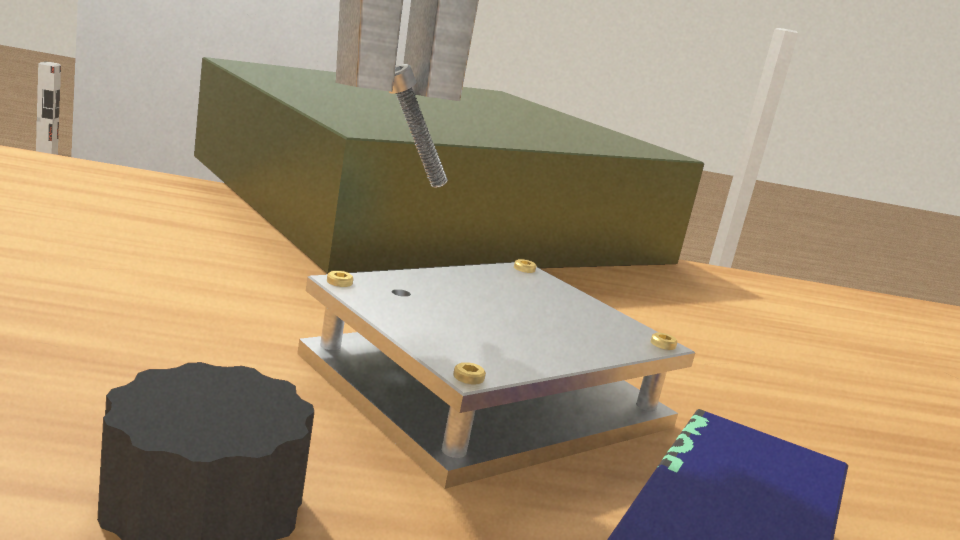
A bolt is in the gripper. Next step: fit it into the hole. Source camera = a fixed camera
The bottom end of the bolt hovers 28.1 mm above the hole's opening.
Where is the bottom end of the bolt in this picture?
(439, 183)

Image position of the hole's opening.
(401, 292)

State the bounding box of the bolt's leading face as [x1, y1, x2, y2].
[431, 178, 447, 187]

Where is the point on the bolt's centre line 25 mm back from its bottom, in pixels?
(399, 79)

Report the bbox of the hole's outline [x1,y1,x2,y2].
[391, 289, 410, 296]

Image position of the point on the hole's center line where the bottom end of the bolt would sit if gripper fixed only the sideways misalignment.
(420, 177)

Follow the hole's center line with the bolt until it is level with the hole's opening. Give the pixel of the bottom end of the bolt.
(419, 299)

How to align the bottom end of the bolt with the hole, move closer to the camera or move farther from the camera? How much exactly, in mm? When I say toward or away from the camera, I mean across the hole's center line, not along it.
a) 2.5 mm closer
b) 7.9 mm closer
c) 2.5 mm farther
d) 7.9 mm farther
c

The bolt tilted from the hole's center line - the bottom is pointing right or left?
right

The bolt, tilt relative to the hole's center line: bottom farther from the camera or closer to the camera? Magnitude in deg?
farther, 13 degrees

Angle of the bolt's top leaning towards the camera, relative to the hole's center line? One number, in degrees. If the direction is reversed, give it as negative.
+13

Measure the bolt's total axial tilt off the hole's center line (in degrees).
31 degrees
